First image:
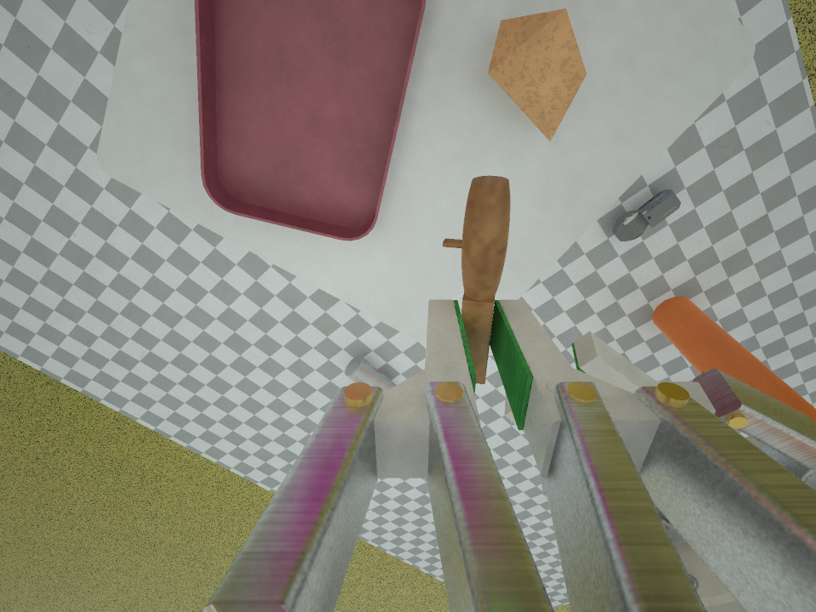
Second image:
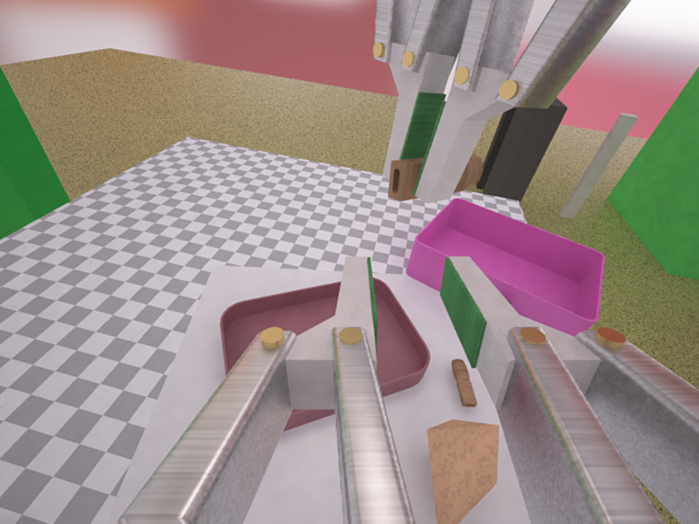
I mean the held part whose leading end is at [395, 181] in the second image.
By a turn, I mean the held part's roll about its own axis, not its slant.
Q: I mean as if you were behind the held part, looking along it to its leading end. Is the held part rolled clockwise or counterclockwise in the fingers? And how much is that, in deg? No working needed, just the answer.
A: 14° clockwise
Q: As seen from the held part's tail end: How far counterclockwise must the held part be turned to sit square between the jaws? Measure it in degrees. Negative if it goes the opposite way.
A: 14
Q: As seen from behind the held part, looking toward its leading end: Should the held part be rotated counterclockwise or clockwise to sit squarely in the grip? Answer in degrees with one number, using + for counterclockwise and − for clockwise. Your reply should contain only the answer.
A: 14
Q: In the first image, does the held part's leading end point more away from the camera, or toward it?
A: Away
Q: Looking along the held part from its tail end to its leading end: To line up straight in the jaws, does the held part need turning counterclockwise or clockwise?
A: Counterclockwise
